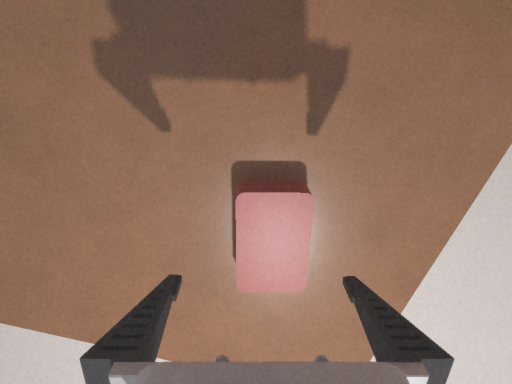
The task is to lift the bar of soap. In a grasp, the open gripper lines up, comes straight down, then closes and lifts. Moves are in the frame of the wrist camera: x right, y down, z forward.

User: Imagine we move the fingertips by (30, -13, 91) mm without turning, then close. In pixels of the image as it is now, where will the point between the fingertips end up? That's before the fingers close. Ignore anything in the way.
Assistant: (296, 233)

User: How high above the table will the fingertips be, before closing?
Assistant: 7 mm

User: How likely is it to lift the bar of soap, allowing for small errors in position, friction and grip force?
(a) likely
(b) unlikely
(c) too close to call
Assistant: b

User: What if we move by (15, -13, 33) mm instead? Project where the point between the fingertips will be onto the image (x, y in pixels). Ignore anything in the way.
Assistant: (283, 244)

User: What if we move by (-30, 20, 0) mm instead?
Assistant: (208, 314)

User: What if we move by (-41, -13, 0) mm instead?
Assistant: (188, 254)

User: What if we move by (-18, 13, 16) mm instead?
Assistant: (231, 292)
